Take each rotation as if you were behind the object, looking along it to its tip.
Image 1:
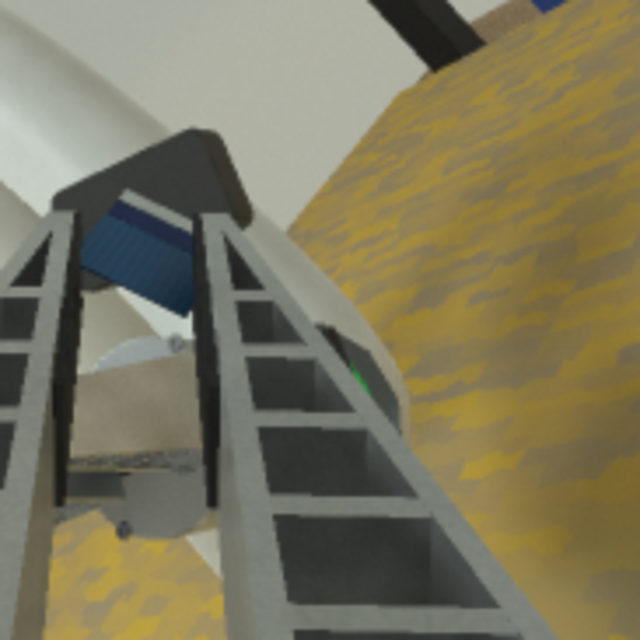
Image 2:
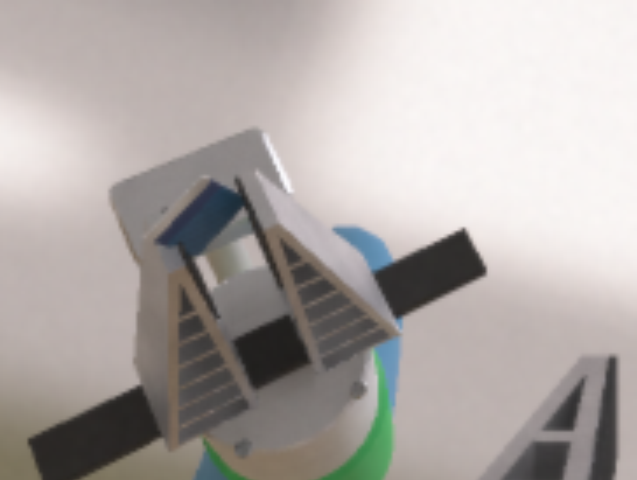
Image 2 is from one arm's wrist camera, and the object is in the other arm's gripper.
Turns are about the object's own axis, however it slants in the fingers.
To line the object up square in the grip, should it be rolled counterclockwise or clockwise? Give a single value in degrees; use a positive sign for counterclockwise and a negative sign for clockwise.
20.1
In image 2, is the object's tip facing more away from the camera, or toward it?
toward
